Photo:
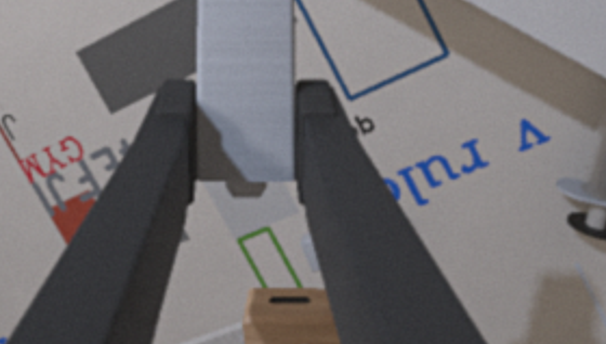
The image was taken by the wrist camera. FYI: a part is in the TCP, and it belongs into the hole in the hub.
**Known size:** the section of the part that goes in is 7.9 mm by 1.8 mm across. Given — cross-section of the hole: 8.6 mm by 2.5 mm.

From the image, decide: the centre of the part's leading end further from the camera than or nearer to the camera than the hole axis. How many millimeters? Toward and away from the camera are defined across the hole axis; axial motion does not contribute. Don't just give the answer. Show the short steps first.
Leading end at (246, 196), hole at (289, 300)
Gap along the axis ≈ 23.9 mm
Pushed straight in, it lands at (255, 298)
Its miss has a component of 4.4 px further from the camera
Scale that way ≈ 3.05 px/mm
Offset = 4.4 / 3.05 = 1.4 mm
=> Further, 1.4 mm

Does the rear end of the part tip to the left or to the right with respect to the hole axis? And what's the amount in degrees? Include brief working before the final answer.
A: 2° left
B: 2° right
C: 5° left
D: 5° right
Leading end at (246, 196)
30 mm back along its center line: (246, 49)
If it were straight, that would be at (233, 50)
The difference has a component of 13.1 px to the right
At about 5.55 px/mm, that's 13.1 / 5.55 = 2.4 mm
Its rear end leans asin(2.4 / 30) = 5° that way, so its leading end points to the left
=> D

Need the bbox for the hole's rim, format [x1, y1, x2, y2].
[268, 296, 310, 304]

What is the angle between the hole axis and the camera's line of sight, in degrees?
53°

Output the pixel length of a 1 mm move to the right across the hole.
5.0

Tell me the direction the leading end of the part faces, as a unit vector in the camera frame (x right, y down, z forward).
[0.00, 0.93, 0.36]
